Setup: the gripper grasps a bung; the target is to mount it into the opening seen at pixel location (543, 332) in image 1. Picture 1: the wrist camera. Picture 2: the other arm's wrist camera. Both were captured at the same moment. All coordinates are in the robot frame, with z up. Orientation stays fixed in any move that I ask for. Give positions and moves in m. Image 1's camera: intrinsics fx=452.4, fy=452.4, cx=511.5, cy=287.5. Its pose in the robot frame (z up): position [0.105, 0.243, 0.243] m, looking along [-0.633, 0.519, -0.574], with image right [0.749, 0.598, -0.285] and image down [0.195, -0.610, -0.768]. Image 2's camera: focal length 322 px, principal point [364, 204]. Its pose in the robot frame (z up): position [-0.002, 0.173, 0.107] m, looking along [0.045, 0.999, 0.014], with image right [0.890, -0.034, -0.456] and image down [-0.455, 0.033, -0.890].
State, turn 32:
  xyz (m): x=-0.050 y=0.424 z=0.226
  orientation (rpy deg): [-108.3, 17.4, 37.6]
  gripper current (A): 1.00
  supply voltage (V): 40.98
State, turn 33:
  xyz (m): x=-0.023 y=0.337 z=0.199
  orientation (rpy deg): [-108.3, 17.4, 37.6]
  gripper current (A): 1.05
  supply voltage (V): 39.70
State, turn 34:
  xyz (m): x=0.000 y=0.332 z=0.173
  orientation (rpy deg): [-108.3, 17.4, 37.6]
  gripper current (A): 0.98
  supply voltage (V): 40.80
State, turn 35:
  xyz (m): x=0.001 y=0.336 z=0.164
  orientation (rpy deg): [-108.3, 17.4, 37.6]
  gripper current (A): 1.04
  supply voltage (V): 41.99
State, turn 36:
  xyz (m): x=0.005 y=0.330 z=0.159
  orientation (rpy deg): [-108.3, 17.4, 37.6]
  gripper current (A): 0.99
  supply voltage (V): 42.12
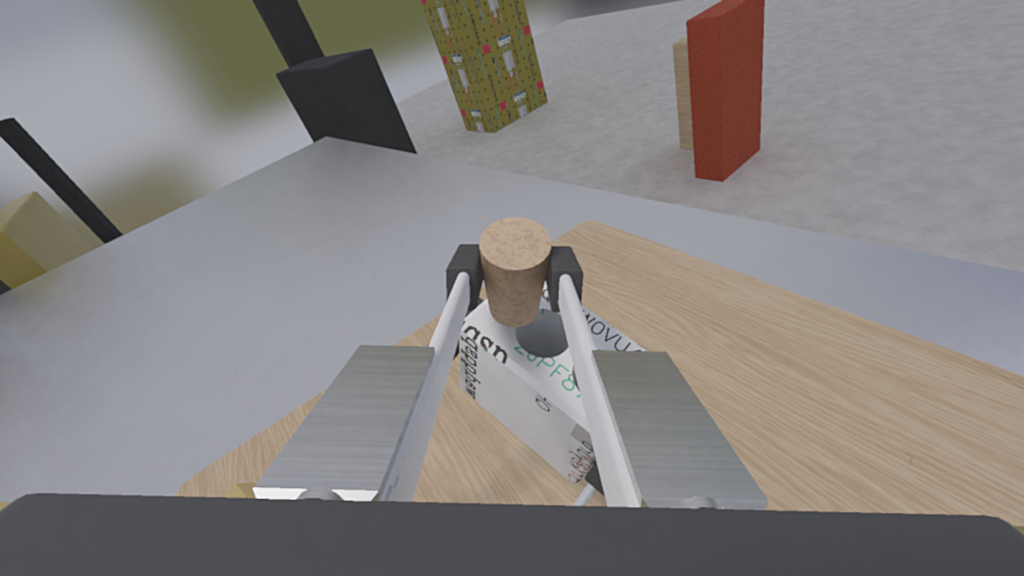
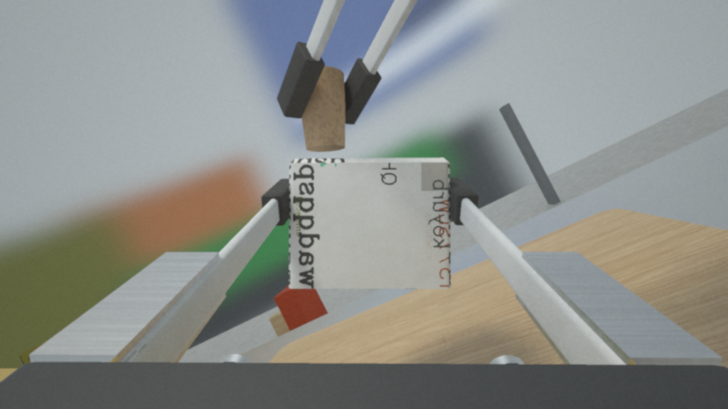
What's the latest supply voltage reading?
42.12 V
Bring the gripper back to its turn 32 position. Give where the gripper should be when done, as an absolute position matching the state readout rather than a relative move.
x=-0.050 y=0.424 z=0.226
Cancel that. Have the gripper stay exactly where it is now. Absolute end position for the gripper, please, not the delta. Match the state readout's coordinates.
x=0.005 y=0.330 z=0.159
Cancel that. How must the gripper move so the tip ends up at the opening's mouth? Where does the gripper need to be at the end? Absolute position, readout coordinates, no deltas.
x=0.013 y=0.332 z=0.147
